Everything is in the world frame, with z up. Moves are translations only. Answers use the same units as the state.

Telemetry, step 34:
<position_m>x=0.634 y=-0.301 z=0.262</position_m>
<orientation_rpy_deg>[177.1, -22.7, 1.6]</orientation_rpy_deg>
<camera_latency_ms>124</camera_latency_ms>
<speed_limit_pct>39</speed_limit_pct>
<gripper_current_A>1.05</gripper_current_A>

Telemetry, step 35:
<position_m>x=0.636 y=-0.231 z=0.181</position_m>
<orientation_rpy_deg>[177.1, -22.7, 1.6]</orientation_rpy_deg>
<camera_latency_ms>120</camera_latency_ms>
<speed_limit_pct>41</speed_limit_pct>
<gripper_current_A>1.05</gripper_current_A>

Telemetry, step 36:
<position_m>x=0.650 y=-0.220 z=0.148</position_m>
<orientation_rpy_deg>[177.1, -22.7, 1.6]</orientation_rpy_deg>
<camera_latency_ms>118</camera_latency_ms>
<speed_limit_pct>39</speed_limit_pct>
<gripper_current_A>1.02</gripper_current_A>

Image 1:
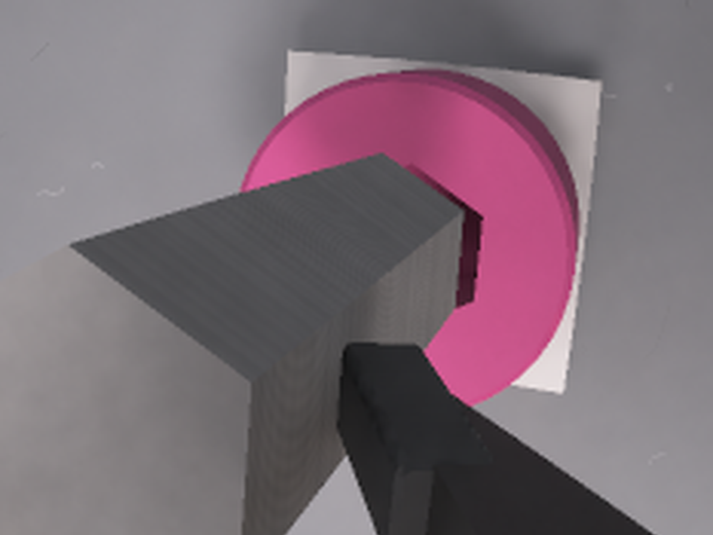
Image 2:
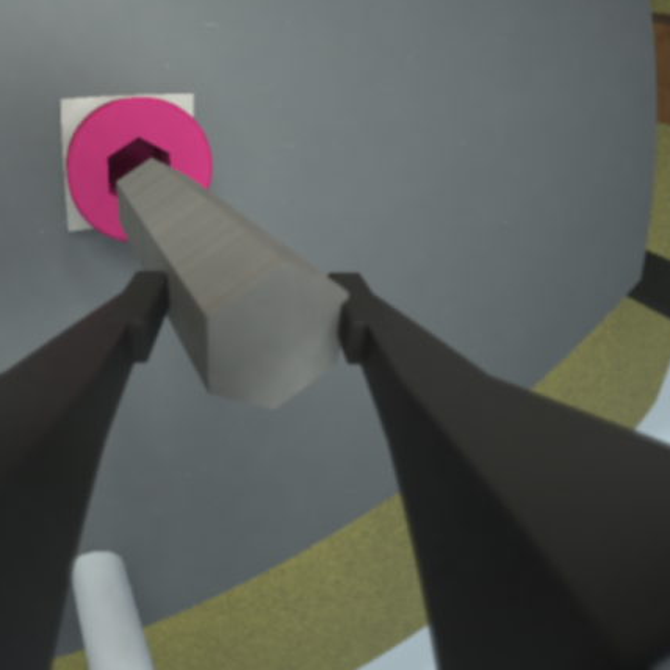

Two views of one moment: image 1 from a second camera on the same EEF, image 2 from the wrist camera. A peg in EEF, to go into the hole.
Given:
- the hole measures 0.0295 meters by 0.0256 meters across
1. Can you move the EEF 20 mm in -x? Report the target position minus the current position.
x=-0.020 y=0.000 z=0.000

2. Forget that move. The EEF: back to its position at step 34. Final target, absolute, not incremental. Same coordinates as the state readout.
x=0.634 y=-0.301 z=0.262
